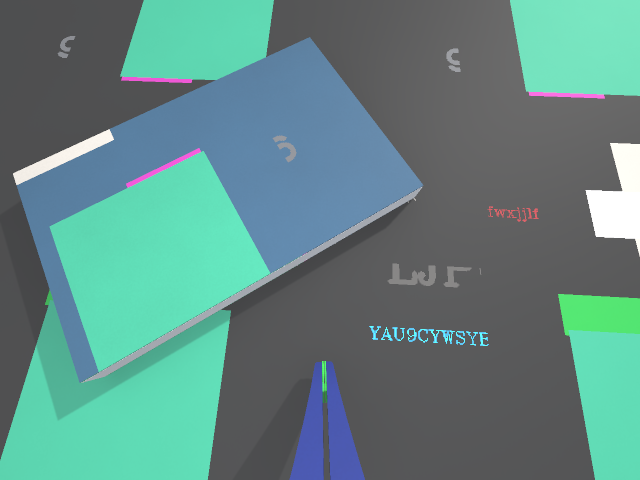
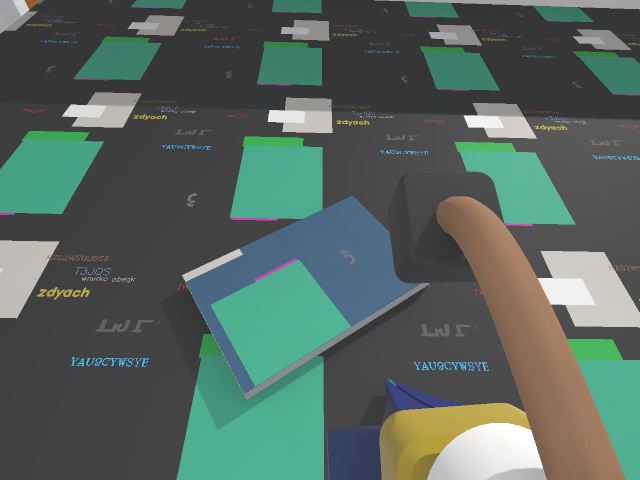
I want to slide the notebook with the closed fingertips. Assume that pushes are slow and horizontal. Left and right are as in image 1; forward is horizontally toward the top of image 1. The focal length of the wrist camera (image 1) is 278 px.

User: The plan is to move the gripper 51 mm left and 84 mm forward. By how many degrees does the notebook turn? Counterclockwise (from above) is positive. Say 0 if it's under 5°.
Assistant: 0
